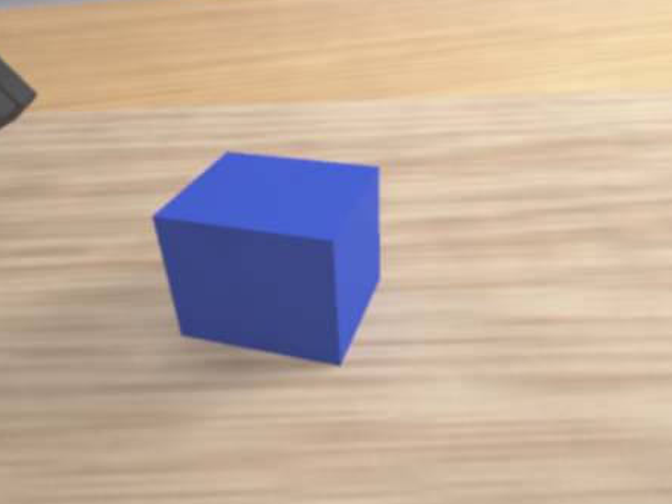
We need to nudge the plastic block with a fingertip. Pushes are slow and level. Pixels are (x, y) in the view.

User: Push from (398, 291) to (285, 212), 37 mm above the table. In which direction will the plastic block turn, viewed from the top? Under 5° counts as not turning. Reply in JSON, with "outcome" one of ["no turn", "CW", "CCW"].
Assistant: {"outcome": "CW"}
